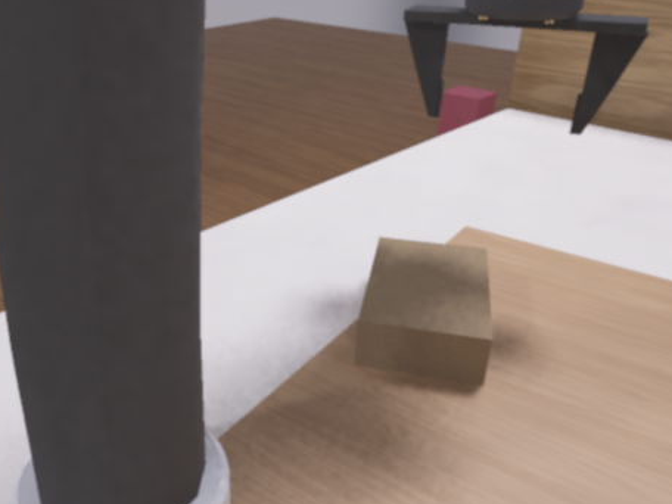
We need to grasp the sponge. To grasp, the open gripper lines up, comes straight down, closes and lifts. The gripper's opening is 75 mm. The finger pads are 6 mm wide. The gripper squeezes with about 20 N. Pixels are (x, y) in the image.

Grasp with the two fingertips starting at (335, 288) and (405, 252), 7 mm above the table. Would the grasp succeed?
No.
